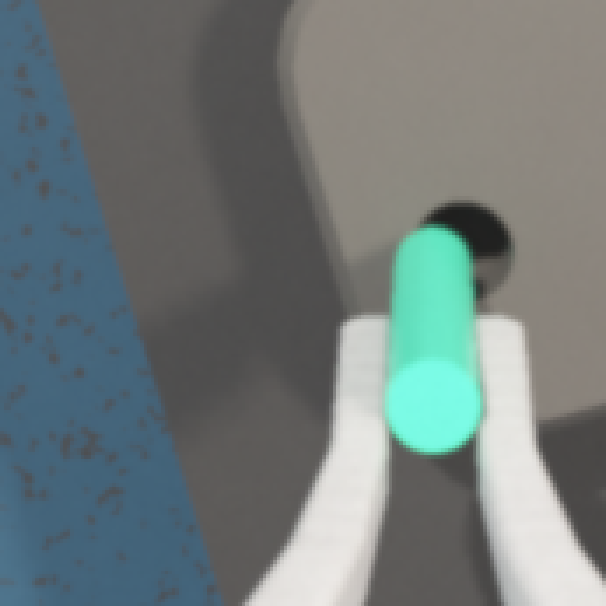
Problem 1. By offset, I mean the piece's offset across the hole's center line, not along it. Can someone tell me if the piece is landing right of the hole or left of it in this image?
It's landing left of it.
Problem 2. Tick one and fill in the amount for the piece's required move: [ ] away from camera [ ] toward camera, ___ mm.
Toward camera, 1.1 mm
